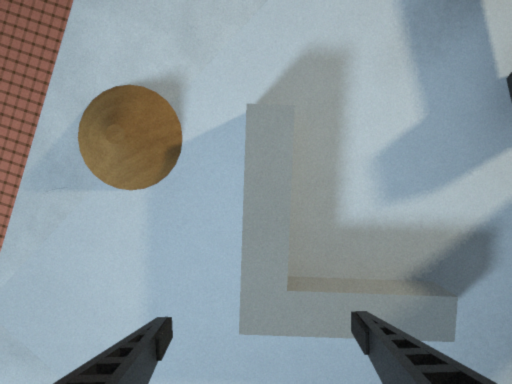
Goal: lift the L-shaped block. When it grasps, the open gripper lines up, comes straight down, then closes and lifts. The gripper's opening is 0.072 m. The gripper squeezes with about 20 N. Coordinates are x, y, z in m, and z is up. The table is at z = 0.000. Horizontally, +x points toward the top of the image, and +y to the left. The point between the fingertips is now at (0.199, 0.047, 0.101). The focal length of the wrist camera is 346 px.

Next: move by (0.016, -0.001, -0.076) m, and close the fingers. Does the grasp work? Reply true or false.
true
